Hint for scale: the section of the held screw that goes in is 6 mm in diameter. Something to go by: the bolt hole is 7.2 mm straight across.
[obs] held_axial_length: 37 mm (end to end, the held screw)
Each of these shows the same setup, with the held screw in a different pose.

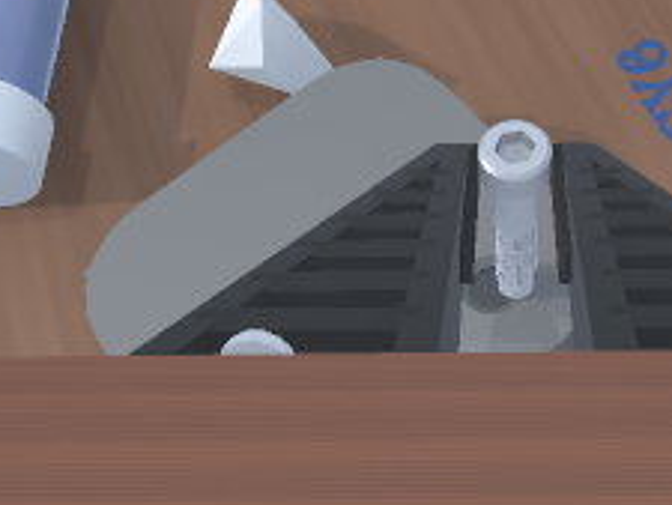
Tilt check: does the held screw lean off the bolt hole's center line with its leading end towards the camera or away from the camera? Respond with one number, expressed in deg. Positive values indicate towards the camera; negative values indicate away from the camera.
4

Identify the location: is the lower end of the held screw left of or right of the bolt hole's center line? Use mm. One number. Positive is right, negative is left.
4

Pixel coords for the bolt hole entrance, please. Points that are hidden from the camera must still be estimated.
[492, 284]

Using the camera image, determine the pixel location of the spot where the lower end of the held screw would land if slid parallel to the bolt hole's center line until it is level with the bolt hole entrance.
[516, 283]

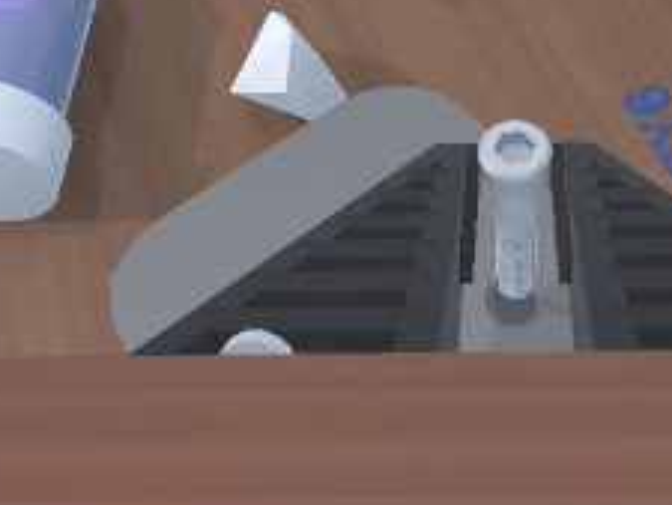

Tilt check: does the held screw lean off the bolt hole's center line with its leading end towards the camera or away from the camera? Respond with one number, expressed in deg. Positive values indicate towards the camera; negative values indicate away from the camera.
0

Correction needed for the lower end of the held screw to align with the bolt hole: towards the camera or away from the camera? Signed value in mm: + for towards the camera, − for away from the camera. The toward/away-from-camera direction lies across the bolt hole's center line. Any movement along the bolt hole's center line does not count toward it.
0

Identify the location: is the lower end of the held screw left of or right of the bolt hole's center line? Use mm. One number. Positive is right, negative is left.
0

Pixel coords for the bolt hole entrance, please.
[516, 299]

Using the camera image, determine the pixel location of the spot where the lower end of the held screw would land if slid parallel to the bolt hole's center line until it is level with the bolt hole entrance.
[516, 299]

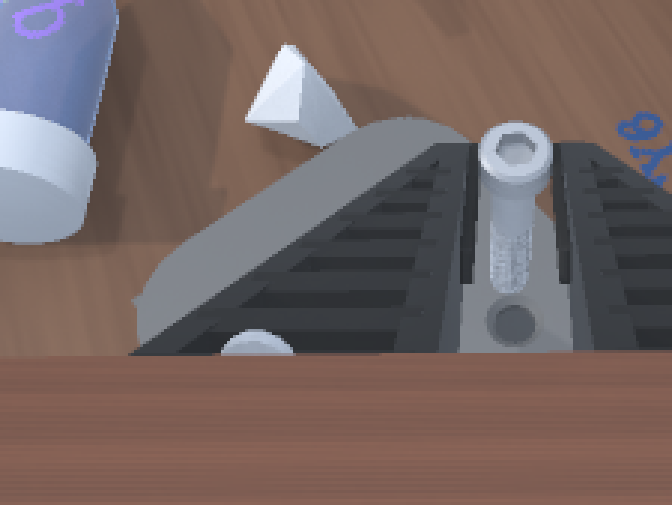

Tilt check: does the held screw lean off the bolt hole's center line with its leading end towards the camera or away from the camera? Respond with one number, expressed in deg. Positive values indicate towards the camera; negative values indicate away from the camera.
-2

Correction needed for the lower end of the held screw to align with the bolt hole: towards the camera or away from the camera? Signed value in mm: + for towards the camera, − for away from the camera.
-1

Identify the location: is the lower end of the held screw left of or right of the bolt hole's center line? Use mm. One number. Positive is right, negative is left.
-1

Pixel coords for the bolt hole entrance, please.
[514, 320]

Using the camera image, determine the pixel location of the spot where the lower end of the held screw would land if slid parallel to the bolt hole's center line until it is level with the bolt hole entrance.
[509, 327]

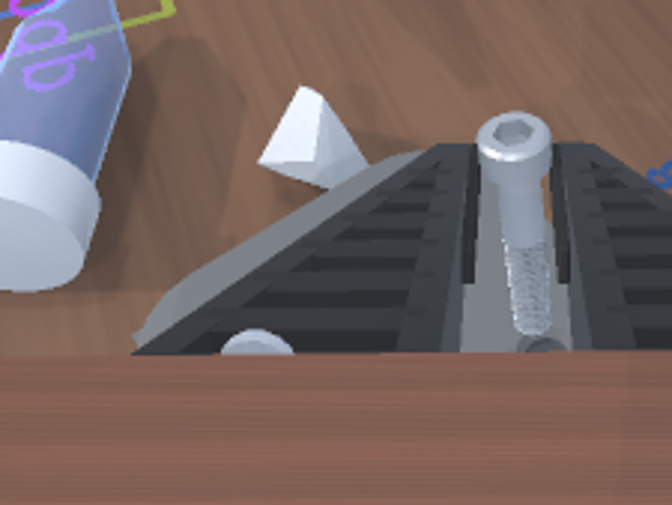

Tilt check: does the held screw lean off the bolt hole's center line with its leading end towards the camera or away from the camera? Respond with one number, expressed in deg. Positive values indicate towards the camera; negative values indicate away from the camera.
7

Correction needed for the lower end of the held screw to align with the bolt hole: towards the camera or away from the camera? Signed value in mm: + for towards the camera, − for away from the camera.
-1

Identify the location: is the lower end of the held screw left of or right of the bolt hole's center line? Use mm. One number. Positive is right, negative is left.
-2

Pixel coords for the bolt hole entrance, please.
[547, 352]

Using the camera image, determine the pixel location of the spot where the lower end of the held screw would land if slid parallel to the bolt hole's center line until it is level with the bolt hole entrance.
[532, 357]

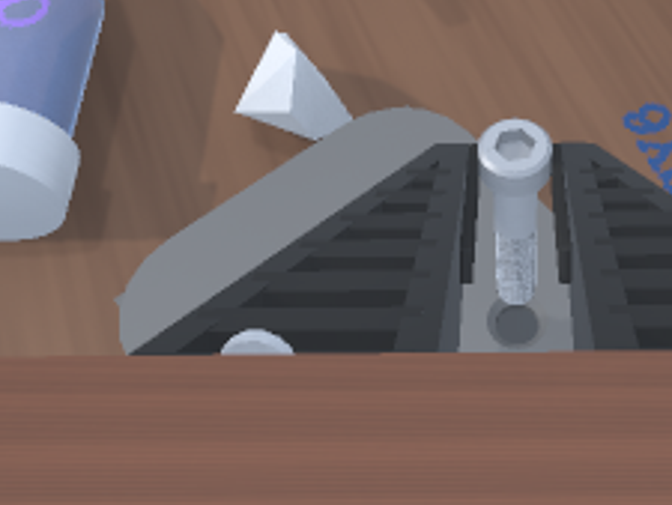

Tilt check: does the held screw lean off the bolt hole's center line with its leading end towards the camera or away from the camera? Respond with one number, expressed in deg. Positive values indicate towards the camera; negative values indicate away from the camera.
2

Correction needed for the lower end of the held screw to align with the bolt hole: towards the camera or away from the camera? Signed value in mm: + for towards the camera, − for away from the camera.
0

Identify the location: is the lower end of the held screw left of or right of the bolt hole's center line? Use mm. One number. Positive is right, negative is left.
0

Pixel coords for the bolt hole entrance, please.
[517, 320]

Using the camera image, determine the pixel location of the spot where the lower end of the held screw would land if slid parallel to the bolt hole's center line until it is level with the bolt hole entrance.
[516, 318]

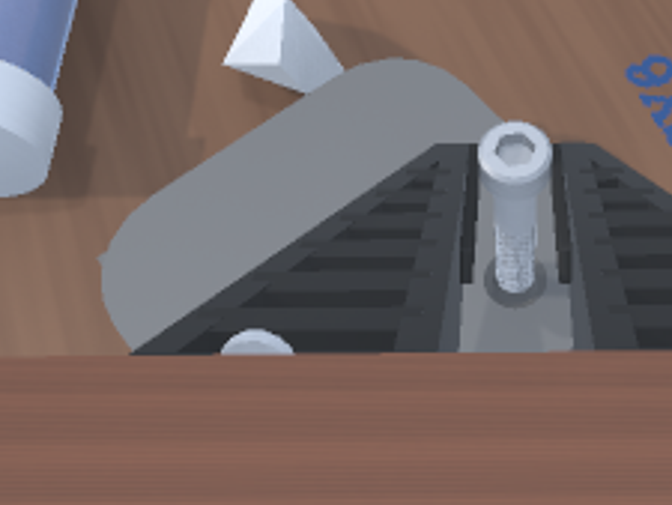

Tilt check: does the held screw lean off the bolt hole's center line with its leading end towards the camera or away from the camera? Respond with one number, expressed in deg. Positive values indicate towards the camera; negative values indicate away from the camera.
0

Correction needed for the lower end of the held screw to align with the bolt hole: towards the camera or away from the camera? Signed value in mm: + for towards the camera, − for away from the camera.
0

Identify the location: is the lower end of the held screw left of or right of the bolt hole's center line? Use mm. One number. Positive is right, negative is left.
0

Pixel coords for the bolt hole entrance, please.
[515, 279]

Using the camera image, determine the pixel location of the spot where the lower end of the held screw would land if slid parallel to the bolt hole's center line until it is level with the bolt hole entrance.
[515, 279]
